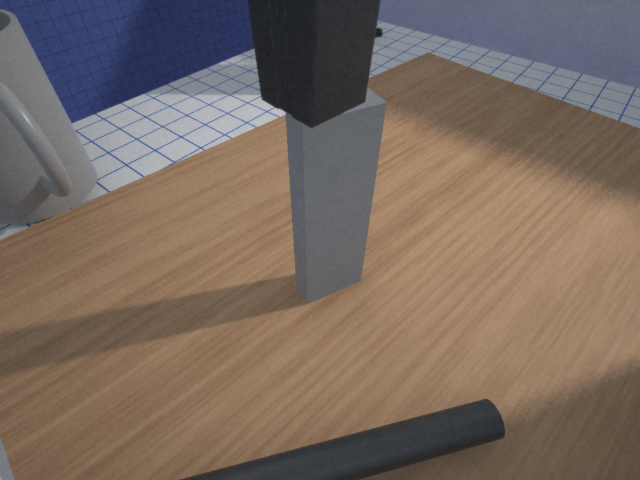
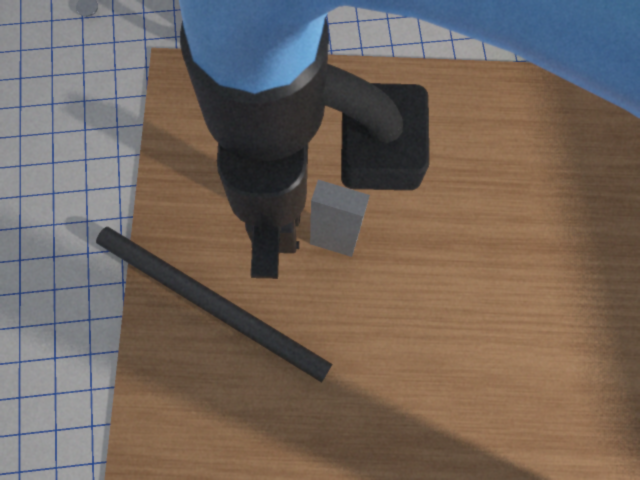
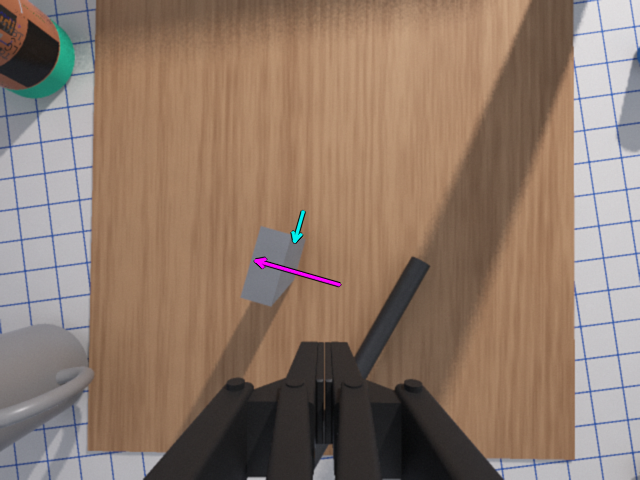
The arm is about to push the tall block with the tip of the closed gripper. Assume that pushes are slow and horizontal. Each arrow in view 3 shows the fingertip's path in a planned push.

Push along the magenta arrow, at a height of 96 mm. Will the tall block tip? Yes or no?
Yes
